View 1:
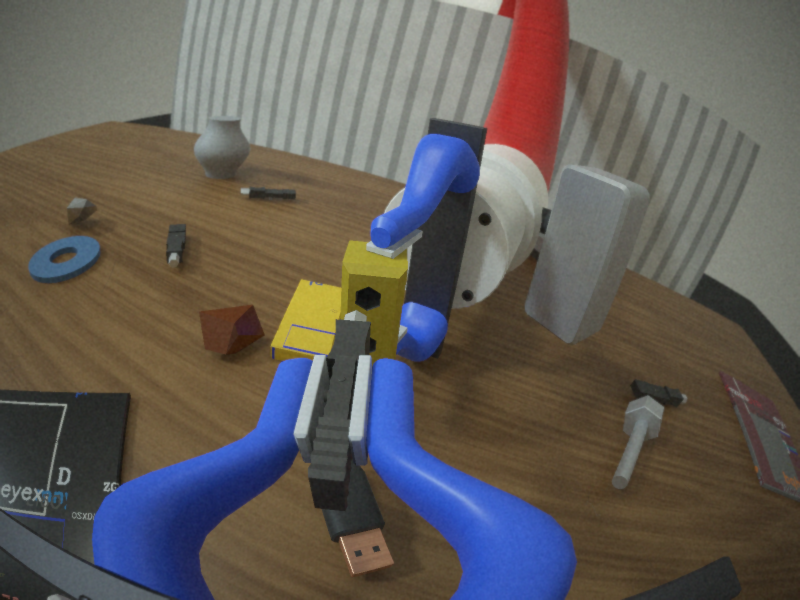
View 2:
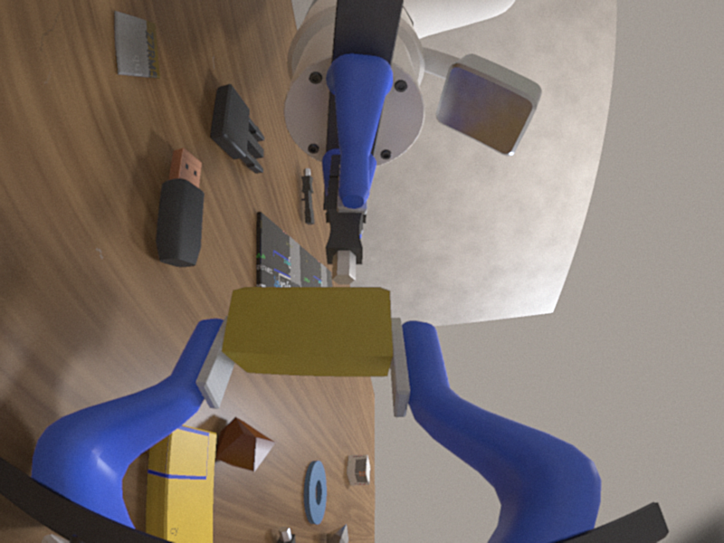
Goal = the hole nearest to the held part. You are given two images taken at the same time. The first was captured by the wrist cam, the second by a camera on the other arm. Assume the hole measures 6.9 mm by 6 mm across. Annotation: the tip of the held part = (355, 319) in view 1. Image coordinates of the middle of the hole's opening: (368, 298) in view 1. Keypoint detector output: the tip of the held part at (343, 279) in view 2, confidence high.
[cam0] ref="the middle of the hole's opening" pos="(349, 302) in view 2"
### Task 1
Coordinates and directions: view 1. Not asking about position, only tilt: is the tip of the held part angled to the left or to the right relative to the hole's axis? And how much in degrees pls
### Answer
0 deg
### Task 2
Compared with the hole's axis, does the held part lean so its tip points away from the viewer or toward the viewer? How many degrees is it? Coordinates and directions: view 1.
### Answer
0 deg
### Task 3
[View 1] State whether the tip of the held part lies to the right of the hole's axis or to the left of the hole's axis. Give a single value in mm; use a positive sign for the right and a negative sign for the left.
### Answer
-2.1
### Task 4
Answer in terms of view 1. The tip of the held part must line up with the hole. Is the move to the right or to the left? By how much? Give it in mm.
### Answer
right, 2.1 mm
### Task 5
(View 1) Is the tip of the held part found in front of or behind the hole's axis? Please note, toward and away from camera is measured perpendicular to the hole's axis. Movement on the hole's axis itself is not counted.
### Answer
behind
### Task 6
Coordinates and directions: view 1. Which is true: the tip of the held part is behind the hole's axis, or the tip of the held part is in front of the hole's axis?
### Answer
behind
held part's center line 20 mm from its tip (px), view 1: (346, 377)
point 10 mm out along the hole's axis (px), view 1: (364, 321)
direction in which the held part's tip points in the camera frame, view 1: [0.00, -0.53, 0.85]
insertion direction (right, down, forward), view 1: [0.00, -0.53, 0.85]
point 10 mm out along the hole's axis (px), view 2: (350, 265)
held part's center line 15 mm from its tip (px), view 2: (345, 232)
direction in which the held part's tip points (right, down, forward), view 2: [0.00, 0.85, -0.53]
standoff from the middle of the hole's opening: 7.3 mm
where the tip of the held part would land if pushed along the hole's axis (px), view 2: (342, 306)
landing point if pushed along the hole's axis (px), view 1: (358, 303)
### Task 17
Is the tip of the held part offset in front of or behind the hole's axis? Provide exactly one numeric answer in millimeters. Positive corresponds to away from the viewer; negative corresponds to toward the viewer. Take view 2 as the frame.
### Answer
2.4
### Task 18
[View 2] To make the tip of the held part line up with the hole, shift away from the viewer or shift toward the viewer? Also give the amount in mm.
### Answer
toward, 2.4 mm
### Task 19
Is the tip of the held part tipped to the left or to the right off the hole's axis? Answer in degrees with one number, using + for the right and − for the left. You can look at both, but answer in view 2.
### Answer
0
